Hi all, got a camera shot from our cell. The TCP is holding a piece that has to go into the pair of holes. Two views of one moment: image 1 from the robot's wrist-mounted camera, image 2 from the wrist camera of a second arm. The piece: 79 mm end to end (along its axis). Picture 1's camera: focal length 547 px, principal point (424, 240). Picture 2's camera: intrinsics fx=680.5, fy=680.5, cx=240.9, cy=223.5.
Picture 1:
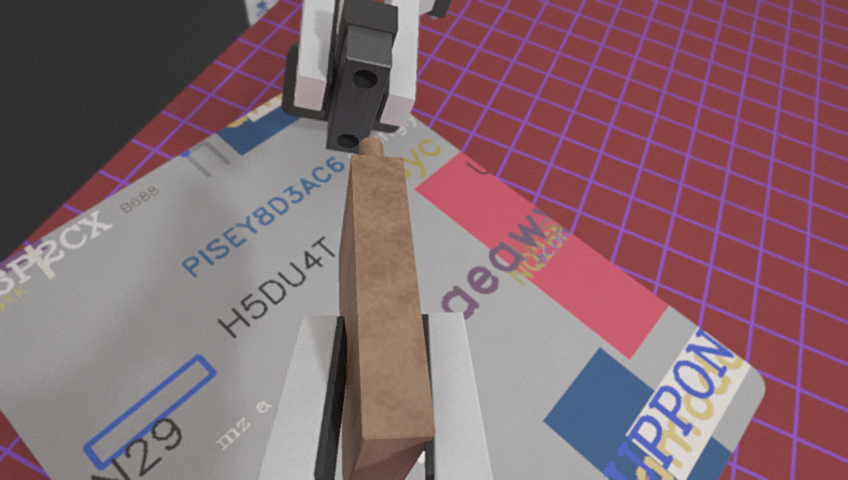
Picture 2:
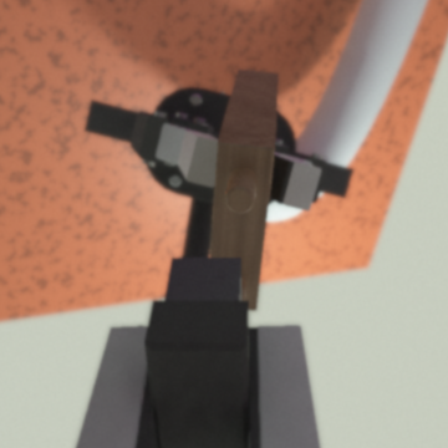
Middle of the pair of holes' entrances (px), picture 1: (355, 112)
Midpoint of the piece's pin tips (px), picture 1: (365, 178)
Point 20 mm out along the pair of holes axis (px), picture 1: (353, 167)
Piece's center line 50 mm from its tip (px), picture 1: (374, 339)
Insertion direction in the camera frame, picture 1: [-0.03, -0.87, 0.49]
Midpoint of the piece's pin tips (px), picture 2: (234, 257)
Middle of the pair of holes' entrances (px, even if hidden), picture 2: (210, 337)
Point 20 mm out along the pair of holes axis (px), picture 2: (216, 273)
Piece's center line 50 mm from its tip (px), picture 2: (247, 170)
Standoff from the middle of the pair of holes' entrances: 20.4 mm
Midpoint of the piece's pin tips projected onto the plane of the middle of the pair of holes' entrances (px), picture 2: (231, 322)
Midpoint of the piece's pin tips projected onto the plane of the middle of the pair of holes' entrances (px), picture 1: (366, 123)

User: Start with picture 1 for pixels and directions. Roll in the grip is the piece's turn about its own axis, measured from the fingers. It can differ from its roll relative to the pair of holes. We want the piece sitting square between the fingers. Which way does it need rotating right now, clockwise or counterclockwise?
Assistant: It needs rotating counterclockwise, by 11°.

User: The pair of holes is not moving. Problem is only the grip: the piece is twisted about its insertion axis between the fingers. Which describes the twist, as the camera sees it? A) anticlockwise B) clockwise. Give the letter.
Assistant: B

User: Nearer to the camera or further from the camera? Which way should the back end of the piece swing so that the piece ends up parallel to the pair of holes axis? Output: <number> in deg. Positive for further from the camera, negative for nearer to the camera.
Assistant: 7

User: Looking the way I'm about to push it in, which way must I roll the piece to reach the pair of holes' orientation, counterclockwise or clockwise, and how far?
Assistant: Clockwise, 5°.

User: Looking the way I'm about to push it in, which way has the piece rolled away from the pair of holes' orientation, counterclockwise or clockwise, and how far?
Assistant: Counterclockwise, 5°.

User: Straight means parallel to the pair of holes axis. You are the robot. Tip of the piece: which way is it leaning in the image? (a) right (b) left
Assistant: b

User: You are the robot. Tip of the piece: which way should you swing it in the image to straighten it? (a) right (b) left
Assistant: a

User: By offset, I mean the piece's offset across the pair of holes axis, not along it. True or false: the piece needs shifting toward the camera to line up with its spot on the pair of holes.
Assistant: True

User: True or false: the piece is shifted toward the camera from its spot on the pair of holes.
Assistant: False
